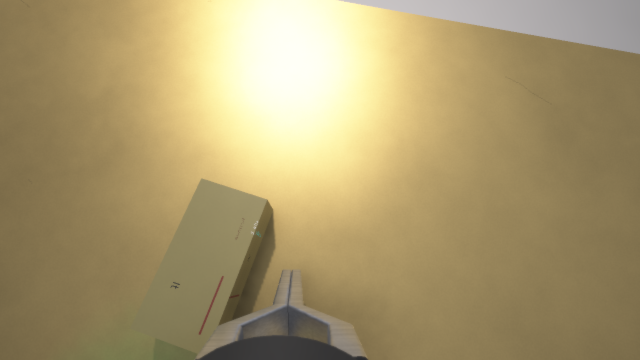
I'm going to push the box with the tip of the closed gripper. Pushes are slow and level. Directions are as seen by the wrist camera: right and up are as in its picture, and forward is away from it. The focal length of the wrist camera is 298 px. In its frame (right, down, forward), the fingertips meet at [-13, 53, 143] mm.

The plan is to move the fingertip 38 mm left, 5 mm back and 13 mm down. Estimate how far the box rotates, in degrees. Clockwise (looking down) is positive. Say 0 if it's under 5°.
20
